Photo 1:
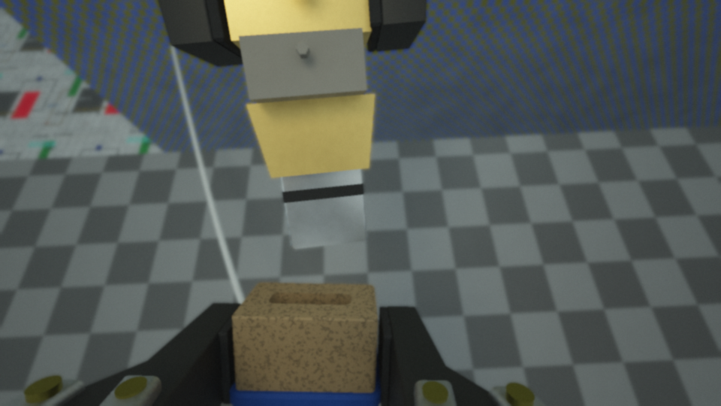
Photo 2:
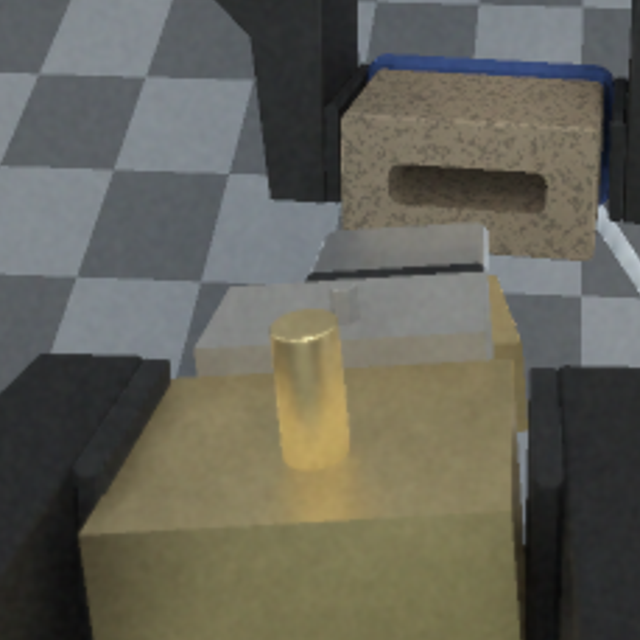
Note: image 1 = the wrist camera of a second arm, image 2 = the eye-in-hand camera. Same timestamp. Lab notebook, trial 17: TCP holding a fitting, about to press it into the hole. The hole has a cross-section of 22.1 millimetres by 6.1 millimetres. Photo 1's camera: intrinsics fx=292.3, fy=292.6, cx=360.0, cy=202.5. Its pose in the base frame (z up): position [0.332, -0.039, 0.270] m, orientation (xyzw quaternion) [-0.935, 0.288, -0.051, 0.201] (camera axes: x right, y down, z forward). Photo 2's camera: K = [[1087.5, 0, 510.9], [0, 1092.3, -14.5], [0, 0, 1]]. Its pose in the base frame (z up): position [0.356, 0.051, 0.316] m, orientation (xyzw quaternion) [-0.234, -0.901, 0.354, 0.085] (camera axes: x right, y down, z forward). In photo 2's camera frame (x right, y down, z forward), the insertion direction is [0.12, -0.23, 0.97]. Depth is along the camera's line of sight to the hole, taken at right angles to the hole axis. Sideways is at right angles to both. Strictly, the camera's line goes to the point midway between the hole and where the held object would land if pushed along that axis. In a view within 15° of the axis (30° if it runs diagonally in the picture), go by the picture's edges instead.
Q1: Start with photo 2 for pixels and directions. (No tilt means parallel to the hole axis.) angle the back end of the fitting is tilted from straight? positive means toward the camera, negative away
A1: +6°

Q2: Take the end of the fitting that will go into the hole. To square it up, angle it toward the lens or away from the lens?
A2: Toward the lens

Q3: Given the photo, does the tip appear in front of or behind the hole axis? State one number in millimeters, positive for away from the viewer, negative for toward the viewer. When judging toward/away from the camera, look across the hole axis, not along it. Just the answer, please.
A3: +2

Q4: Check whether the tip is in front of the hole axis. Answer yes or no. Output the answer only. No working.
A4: No

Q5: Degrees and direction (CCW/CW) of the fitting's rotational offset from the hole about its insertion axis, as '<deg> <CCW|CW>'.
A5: 5 CCW

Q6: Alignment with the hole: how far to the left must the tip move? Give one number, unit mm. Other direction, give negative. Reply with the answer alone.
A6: -5

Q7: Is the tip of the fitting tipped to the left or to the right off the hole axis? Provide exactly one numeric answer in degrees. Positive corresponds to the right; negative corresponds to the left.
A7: -5

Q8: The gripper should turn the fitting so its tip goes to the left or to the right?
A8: So the tip goes to the right.

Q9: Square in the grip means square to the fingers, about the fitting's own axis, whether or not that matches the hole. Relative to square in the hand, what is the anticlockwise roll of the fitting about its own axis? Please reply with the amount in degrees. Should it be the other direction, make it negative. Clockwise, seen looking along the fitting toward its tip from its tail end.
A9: +5
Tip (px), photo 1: (329, 242)
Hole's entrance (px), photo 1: (310, 298)
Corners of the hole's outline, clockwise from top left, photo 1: (273, 292), (351, 294), (351, 305), (266, 303)
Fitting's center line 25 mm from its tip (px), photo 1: (318, 146)
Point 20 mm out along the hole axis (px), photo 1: (310, 227)
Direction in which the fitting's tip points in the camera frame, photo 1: [0.09, 0.97, 0.24]
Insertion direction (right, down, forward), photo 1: [-0.02, 0.99, 0.17]
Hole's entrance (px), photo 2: (467, 188)
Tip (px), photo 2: (407, 241)
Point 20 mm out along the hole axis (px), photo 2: (441, 257)
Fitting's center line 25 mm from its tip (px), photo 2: (383, 339)
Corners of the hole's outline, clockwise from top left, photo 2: (388, 162), (547, 173), (546, 214), (388, 203)
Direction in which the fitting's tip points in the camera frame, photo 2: [0.00, -0.17, 0.99]
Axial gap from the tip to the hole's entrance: 16 mm
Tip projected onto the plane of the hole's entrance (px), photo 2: (431, 188)
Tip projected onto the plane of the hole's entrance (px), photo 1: (329, 298)

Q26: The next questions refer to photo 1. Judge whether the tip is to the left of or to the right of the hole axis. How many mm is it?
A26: 5 mm right

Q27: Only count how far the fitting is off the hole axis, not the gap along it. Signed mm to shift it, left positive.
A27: 5 mm
